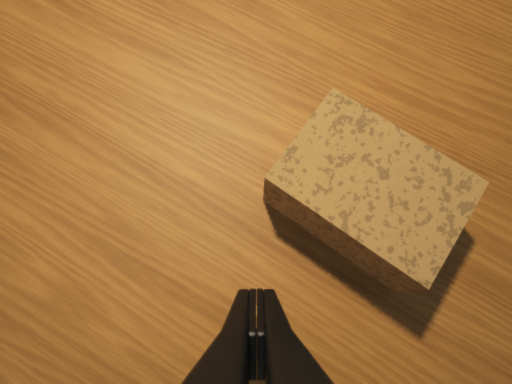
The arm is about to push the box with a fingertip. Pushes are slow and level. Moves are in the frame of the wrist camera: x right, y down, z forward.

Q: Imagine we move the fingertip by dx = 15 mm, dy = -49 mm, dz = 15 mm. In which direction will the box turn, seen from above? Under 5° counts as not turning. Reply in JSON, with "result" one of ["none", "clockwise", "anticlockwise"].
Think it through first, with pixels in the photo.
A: The push goes from (256, 308) to (294, 167).
In the photo, it goes mostly up.
The center of mass is at (364, 192).
The push's line passes left of the center of mass.
Pushing up, left of the center of mass, turns it clockwise.
Answer: {"result": "clockwise"}
